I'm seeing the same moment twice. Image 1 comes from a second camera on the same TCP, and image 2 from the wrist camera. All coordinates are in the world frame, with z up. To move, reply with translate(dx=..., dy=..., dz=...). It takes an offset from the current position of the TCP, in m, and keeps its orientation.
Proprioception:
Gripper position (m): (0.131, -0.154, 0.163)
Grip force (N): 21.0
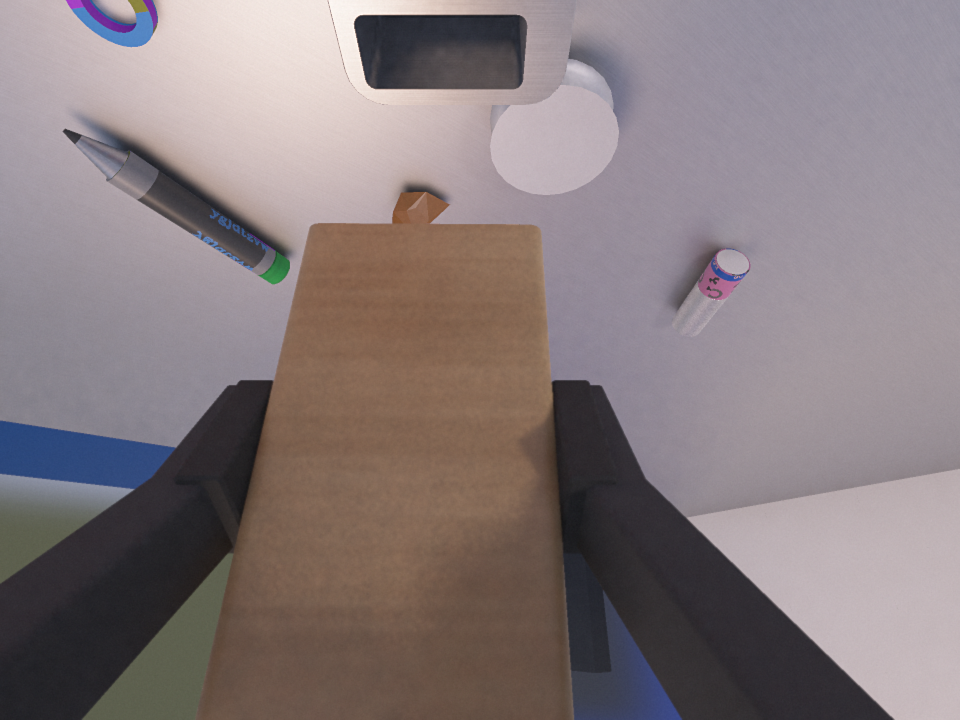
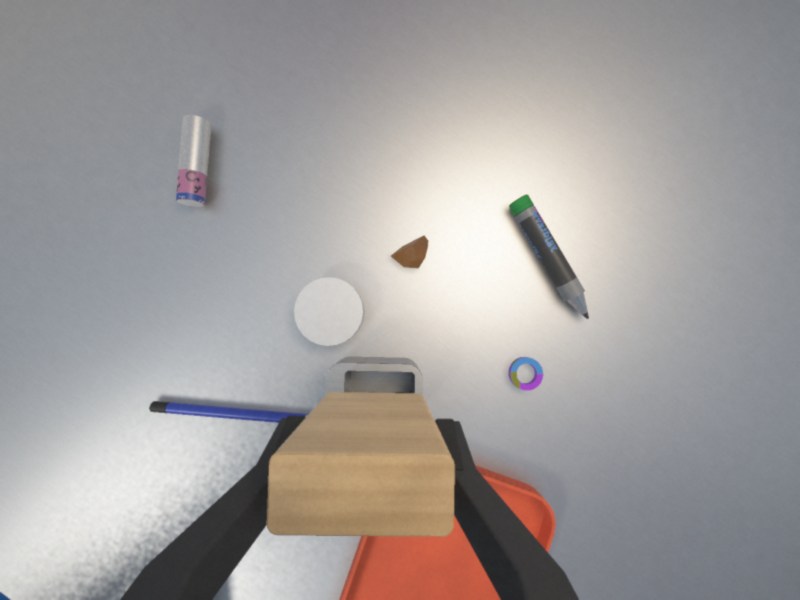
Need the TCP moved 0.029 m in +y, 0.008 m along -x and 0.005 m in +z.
translate(dx=-0.008, dy=0.029, dz=0.005)
